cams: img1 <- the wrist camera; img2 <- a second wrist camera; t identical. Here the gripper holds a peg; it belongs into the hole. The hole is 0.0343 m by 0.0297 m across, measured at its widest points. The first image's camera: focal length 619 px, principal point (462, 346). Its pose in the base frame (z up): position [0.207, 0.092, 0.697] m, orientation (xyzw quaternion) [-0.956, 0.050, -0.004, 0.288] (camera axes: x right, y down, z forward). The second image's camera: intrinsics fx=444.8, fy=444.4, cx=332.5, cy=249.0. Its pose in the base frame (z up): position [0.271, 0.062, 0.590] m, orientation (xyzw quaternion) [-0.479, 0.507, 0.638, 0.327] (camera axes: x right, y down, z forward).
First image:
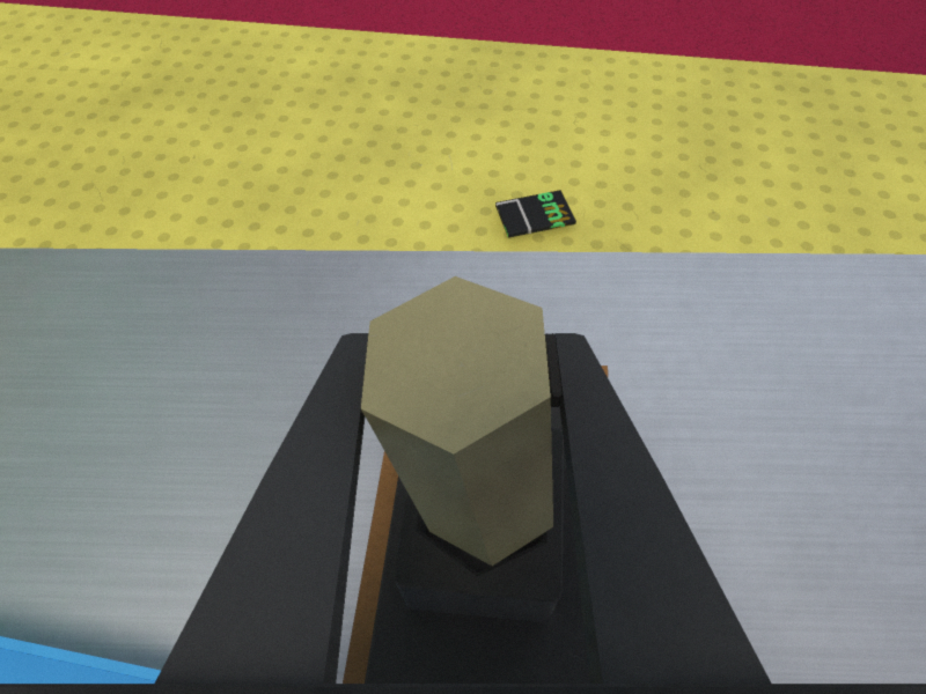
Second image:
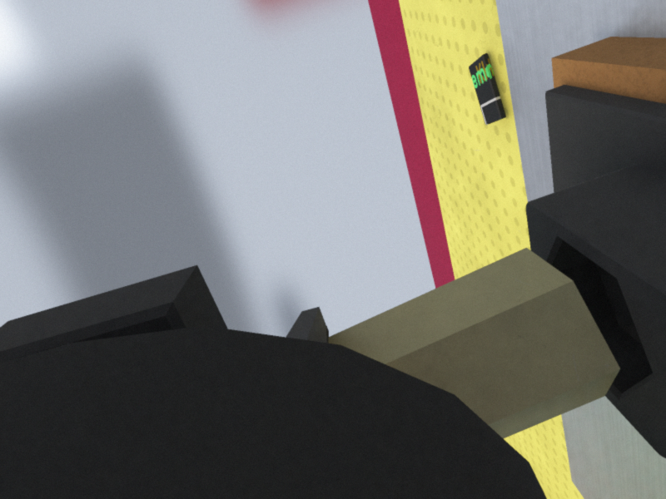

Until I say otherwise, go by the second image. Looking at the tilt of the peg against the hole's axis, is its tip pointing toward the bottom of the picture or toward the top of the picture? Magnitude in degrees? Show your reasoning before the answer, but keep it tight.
Tip at (564, 319)
30 mm back along its center line: (432, 377)
If it were straight, that would be at (428, 366)
The difference has a component of 11.7 px toward the bottom of the picture
At about 4.95 px/mm, that's 11.7 / 4.95 = 2.4 mm
Its back end leans asin(2.4 / 30) = 5° that way, so its tip points toward the top of the picture
Answer: up, 5 deg

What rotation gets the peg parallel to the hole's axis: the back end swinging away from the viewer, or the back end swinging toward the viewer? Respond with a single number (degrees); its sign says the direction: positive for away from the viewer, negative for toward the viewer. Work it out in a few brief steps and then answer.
If it were straight, the peg would be seen about 69° from end-on
It's seen about 73° from end-on
Its back end leans 73 - 69 = 4° away from the viewer, so its tip points toward the viewer
Answer: -4

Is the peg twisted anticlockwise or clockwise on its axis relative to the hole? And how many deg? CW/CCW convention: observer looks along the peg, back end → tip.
anticlockwise, 6 deg
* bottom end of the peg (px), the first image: (490, 494)
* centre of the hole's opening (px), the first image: (483, 501)
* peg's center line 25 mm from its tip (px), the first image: (479, 452)
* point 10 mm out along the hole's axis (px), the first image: (484, 486)
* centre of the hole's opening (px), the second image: (587, 317)
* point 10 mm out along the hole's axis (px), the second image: (542, 332)
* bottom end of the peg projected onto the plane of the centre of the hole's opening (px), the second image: (587, 311)
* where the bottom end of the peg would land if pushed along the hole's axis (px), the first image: (489, 501)

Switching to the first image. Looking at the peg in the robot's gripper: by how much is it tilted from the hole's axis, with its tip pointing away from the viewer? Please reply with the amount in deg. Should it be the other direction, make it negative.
0

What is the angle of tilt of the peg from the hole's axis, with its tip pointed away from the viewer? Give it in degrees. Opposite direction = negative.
0
